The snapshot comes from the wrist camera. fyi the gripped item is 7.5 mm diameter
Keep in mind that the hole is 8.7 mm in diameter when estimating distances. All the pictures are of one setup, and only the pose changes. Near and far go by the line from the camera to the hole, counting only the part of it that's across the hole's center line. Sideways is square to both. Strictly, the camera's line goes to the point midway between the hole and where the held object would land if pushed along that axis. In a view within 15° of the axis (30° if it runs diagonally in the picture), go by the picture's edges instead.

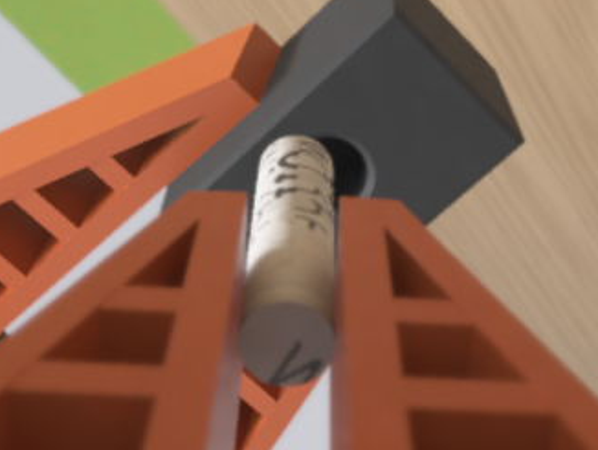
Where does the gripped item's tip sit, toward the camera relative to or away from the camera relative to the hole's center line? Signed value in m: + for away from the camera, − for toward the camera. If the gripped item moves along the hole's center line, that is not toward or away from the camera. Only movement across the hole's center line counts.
-0.0038
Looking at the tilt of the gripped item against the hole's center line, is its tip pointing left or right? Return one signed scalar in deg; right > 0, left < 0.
0
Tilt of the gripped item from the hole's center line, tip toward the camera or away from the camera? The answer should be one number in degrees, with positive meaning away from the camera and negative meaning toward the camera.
0

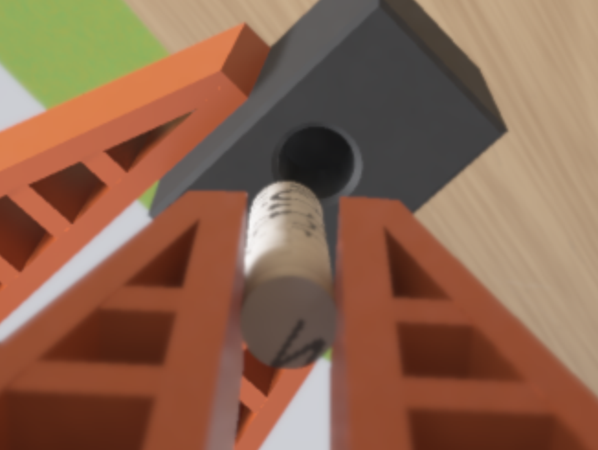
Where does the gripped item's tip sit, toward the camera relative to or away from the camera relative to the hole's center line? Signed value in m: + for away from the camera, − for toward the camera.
+0.0016
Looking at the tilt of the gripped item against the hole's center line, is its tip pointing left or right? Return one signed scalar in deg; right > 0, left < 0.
-1
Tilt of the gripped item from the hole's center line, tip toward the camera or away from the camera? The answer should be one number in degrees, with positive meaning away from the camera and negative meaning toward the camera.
+9

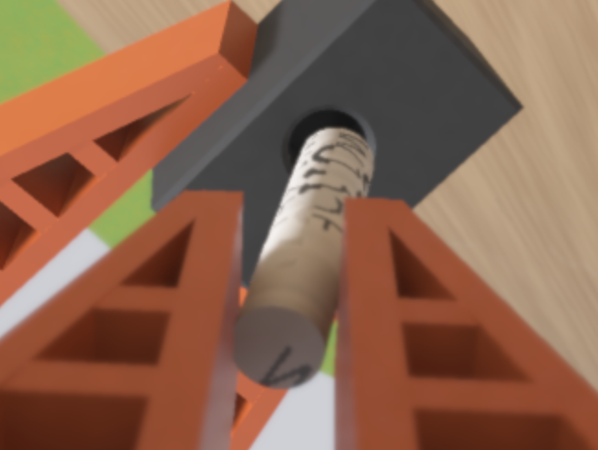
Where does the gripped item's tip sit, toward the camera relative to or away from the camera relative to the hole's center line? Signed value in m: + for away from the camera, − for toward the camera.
-0.0014
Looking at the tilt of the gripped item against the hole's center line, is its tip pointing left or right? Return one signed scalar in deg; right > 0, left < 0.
+14

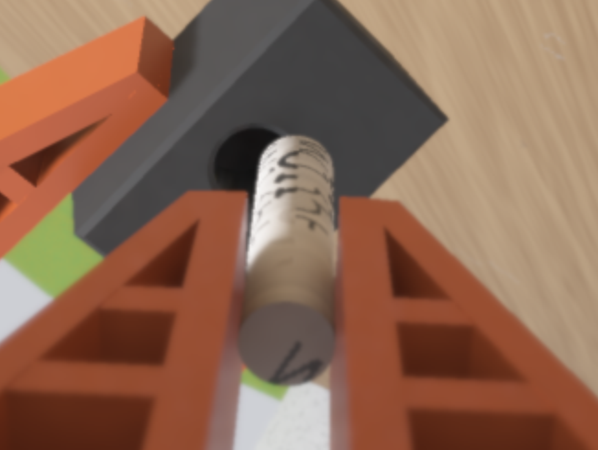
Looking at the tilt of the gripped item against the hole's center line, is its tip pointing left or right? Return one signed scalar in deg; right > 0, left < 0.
+11
